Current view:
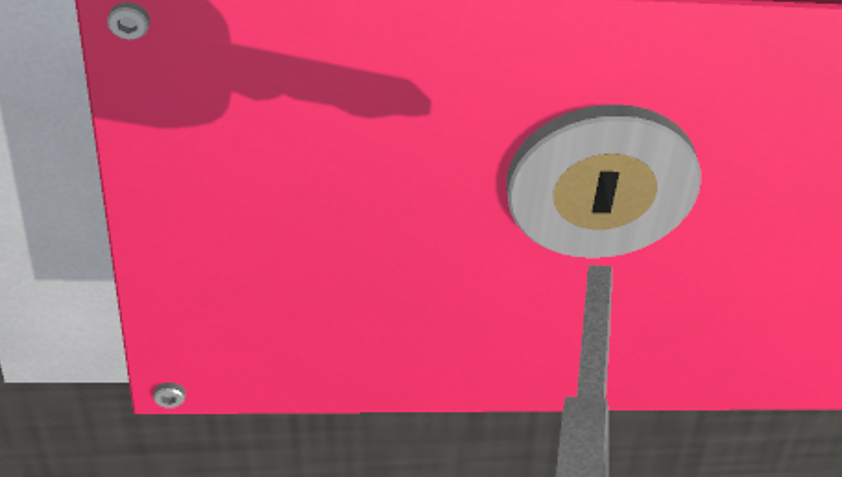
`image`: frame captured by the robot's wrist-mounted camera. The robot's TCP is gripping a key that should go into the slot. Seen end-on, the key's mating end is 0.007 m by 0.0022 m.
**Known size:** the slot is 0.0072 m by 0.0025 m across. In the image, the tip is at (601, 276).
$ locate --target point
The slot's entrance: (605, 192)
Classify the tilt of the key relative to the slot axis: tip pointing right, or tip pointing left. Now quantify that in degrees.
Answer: right, 9°

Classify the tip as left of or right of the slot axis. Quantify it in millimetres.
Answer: left, 2.3 mm

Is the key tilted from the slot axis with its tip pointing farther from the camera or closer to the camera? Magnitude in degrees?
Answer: farther, 14°

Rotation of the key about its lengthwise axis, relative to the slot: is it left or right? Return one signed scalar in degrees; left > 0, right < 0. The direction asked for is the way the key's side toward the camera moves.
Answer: 8

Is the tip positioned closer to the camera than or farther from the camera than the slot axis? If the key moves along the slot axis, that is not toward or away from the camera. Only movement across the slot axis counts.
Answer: closer
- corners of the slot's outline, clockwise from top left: (599, 170), (619, 171), (610, 213), (591, 213)
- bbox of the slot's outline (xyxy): [591, 170, 619, 213]
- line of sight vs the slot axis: 45°
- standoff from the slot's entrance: 22.8 mm
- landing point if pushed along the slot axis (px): (573, 127)
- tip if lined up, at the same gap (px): (636, 342)
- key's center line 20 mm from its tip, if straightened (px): (634, 451)
